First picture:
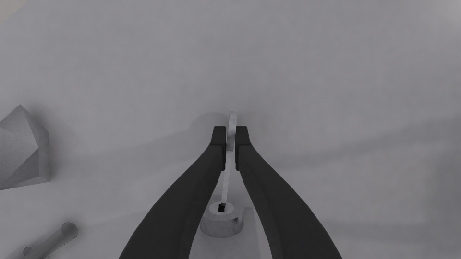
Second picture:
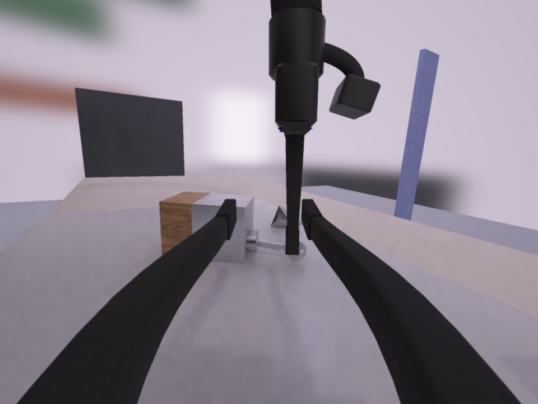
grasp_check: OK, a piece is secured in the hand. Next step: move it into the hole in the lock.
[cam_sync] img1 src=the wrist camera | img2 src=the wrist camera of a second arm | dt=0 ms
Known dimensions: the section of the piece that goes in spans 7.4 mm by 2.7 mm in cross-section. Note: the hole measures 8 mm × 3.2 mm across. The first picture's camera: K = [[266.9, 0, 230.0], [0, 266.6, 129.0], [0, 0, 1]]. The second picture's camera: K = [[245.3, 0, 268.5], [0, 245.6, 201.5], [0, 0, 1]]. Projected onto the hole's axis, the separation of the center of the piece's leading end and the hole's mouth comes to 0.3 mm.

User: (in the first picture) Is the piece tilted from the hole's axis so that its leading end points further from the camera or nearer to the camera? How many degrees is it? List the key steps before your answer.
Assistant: If it were straight, the piece would be seen about 59° from end-on
It's seen about 62° from end-on
Its back end leans 62 - 59 = 3° further from the camera, so its leading end points nearer to the camera
Final answer: 3 degrees nearer

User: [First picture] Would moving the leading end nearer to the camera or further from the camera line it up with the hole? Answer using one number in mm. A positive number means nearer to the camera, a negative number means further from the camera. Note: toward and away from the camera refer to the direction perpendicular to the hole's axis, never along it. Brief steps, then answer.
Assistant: The first picture: leading end at (223, 204), hole at (221, 208)
The second picture: leading end at (257, 244), hole at (257, 241)
Let g be the gap along the axis, d the offset away from the first picture's camera, and s the offset to the right in the first picture
s ≈ 1.0 mm
In the first picture it looks 1.8 mm out along the axis: 0.86 g + 0.52 d = 1.8
In the second picture it looks 3.0 mm across the axis (down is positive): 0.92 d + 0.4 s = 3.0
Solving: g = 0.4 mm, d = 2.8 mm
Final answer: 2.8

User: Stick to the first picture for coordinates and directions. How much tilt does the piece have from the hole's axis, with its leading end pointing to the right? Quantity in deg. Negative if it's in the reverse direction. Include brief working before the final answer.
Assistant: Leading end at (223, 204)
50 mm back along its center line: (233, 114)
If it were straight, that would be at (222, 115)
The difference has a component of 10.6 px to the right
At about 1.99 px/mm, that's 10.6 / 1.99 = 5.3 mm
Its back end leans asin(5.3 / 50) = 6° that way, so its leading end points to the left
Final answer: -6
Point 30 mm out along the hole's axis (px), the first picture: (221, 155)
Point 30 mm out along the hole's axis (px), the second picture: (285, 243)
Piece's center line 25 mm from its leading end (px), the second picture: (280, 247)
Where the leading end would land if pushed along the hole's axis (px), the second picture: (256, 244)
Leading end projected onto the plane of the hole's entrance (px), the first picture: (223, 205)

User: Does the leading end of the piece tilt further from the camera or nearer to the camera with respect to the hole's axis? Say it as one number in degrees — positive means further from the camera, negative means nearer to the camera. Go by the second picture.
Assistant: 5

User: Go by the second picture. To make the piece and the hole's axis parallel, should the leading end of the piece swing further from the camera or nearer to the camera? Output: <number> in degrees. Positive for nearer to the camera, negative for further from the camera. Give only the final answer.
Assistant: 5

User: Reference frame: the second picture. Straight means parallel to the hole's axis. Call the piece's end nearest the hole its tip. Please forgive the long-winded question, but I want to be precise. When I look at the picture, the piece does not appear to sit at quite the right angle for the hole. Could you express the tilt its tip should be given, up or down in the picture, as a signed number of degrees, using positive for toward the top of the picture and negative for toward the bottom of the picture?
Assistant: -4°

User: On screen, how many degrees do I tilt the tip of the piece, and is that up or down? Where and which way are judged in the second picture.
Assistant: 4°, down
